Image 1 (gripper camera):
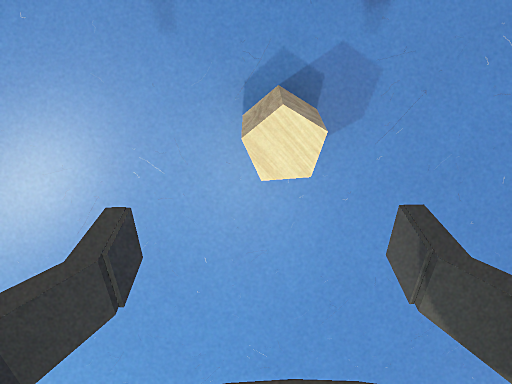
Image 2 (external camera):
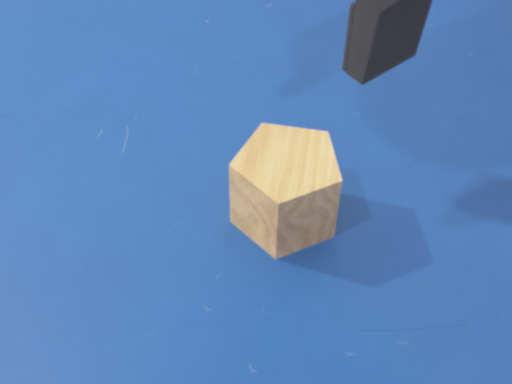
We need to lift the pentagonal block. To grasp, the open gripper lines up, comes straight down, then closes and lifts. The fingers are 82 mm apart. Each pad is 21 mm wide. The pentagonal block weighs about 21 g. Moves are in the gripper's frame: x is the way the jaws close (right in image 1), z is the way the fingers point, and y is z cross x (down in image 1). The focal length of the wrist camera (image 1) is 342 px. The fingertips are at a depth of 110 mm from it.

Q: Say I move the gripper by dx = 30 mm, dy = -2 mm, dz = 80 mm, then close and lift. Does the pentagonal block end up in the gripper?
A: Yes.
